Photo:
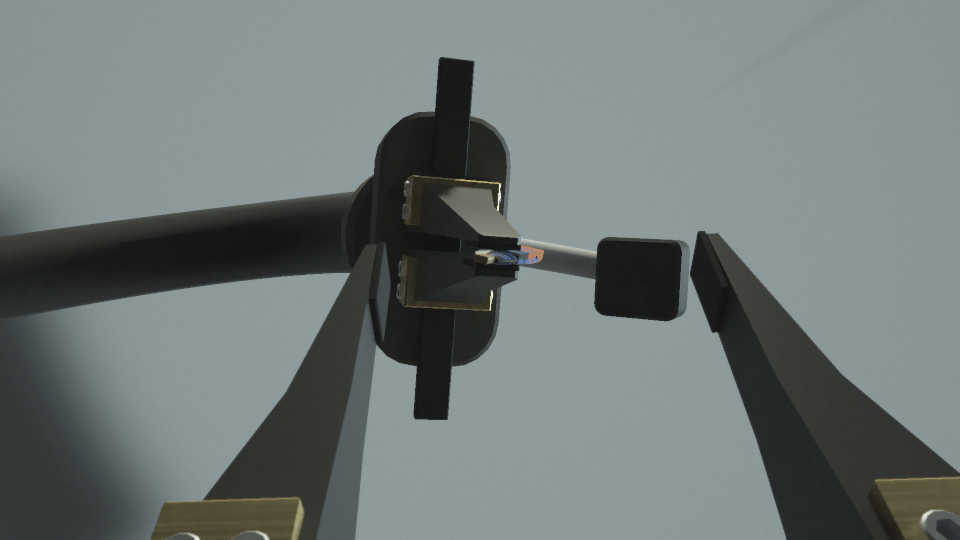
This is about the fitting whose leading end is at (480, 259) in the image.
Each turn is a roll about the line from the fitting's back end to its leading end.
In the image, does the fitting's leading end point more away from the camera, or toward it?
Toward

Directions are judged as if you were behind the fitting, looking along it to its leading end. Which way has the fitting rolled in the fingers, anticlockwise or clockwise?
Anticlockwise
